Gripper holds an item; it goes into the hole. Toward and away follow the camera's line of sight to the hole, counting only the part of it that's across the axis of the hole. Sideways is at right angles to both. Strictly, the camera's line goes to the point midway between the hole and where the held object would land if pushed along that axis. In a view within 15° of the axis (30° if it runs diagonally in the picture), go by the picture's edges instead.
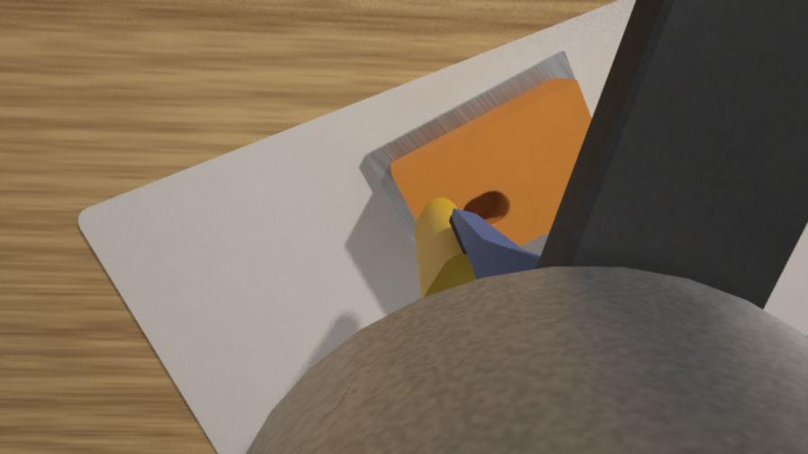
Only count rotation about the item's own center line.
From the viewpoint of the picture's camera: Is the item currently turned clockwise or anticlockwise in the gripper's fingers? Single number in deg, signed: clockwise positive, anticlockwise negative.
+15
